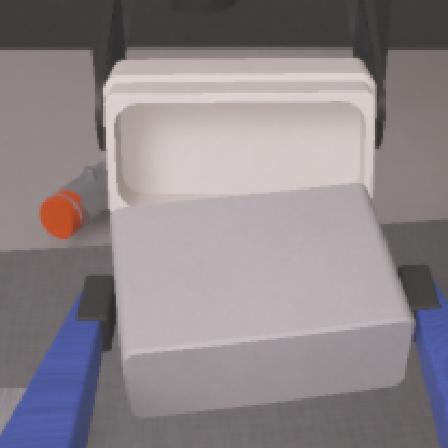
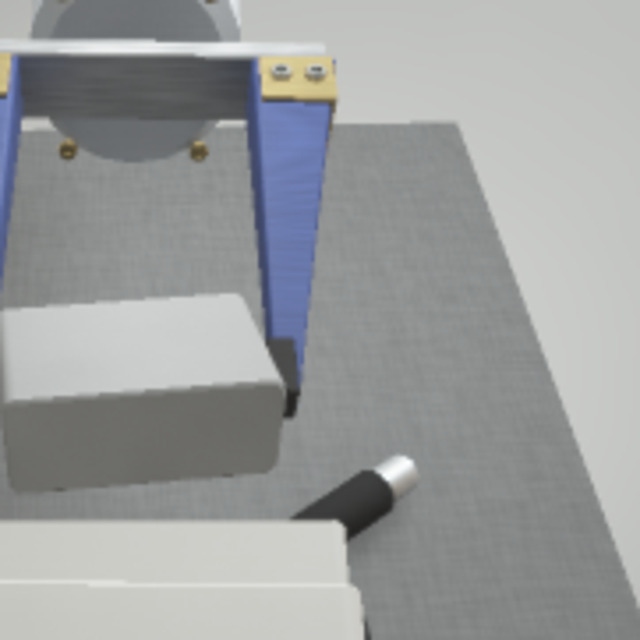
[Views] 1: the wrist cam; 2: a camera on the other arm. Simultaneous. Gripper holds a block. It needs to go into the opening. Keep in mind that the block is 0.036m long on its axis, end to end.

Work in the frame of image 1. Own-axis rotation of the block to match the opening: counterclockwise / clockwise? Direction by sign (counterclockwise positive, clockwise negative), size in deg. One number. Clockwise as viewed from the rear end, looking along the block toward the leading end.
-1.5
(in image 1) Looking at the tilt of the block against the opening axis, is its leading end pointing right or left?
left
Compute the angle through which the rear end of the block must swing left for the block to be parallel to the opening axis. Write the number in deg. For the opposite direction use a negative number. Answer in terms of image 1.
8.3
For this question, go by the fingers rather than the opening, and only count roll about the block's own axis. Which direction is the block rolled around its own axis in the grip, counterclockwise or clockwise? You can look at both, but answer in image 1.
clockwise
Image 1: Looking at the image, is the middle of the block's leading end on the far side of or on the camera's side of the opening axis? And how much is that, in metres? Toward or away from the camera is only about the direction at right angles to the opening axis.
0.0057 m to the far side
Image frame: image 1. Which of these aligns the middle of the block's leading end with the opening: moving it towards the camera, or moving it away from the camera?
towards
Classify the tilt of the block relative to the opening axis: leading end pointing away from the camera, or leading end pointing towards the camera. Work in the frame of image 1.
towards
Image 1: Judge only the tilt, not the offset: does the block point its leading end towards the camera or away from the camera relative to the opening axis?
towards
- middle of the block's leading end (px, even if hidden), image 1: (240, 229)
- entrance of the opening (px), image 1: (240, 156)
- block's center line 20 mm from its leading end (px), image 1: (256, 305)
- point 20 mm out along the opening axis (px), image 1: (240, 187)
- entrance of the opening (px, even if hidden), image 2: (144, 566)
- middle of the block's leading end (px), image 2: (145, 440)
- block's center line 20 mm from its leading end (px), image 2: (130, 384)
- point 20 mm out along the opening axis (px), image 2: (144, 462)
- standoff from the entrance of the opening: 0.0286 m
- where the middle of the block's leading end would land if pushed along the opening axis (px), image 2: (144, 583)
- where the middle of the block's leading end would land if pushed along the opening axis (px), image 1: (240, 180)
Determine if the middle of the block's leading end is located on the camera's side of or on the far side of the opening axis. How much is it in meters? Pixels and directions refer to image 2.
0.0057 m to the far side
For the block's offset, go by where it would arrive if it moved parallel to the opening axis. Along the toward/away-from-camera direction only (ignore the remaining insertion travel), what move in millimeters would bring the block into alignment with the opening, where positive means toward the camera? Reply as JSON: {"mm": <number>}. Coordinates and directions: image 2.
{"mm": 5.7}
